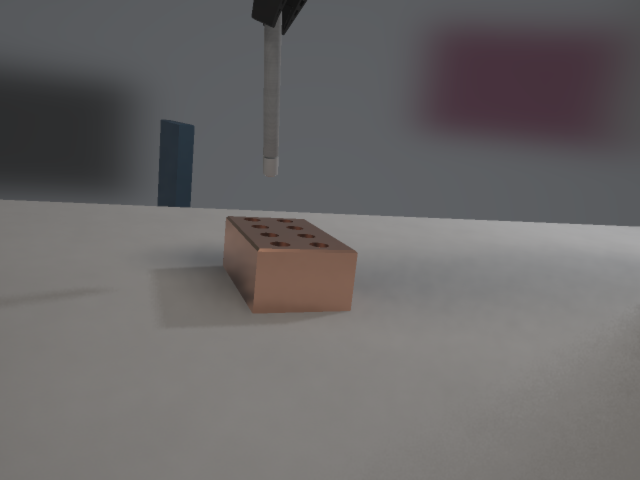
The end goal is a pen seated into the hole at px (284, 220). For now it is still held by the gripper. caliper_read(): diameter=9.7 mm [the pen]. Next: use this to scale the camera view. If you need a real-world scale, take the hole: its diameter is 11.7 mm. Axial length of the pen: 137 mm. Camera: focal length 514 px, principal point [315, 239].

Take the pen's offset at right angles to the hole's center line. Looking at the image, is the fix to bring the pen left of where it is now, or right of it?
The fix is to bring it right.

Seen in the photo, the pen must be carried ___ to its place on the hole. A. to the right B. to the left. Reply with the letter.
A

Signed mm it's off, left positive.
12.3 mm

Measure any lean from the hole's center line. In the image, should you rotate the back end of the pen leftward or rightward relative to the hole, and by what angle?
Rightward, 3°

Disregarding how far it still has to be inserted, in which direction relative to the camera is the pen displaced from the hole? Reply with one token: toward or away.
toward

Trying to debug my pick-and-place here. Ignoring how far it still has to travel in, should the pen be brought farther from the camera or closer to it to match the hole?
Farther

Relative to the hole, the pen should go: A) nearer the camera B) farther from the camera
B

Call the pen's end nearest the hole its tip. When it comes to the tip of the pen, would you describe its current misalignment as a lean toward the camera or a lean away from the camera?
Away
